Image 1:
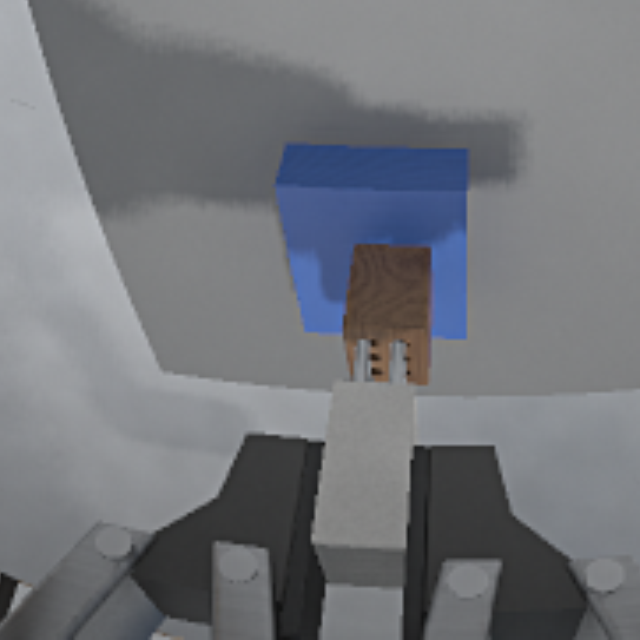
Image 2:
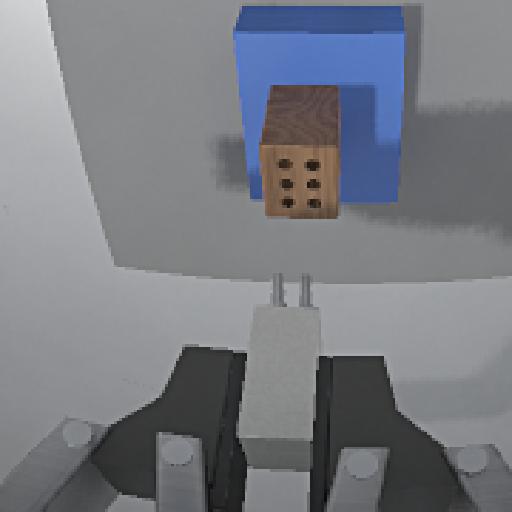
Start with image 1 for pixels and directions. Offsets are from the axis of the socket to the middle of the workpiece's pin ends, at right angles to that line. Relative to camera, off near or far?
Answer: Near
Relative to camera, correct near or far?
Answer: Far
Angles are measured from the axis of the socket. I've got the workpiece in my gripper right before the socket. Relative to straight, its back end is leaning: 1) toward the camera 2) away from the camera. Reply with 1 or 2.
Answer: 1
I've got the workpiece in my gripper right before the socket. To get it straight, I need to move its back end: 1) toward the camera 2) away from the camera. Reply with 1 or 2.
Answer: 2
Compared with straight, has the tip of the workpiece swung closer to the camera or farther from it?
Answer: farther
